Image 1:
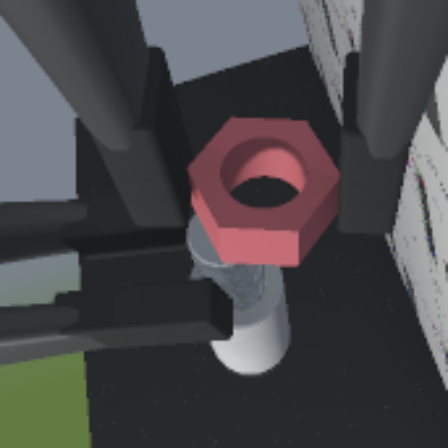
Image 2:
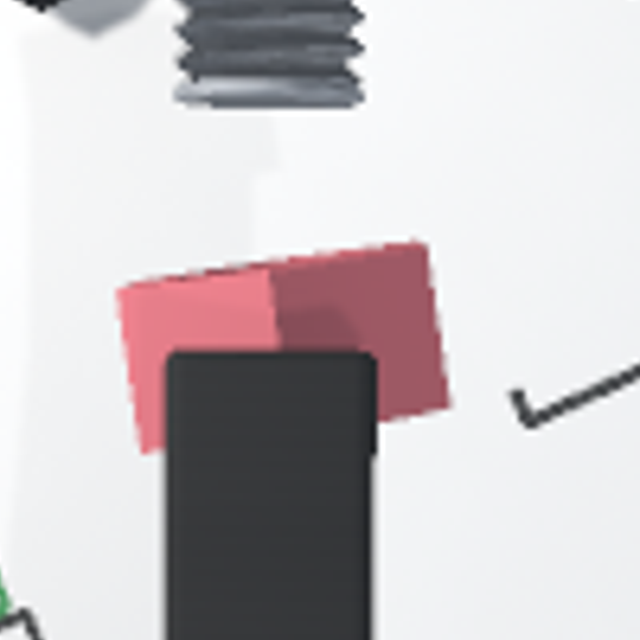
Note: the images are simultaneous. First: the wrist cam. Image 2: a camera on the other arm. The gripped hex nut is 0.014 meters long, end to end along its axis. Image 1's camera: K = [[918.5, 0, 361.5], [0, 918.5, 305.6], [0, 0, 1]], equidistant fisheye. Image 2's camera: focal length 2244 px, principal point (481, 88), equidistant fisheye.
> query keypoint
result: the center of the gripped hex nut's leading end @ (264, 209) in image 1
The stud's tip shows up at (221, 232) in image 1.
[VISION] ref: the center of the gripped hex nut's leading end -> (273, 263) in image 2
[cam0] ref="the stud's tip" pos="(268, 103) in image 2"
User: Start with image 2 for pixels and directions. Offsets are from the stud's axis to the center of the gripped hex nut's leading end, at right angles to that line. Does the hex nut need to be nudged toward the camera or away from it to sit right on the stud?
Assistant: Toward it
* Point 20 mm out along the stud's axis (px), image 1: (211, 195)
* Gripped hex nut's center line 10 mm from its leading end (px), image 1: (264, 182)
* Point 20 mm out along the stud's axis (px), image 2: (264, 353)
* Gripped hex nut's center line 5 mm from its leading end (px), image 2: (282, 322)
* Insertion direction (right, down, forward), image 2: [0.01, -1.00, 0.08]
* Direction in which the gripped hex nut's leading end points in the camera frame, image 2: [-0.15, -0.99, 0.04]
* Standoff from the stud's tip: 13 mm
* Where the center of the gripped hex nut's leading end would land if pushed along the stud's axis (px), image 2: (276, 112)
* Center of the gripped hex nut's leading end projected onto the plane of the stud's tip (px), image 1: (268, 232)
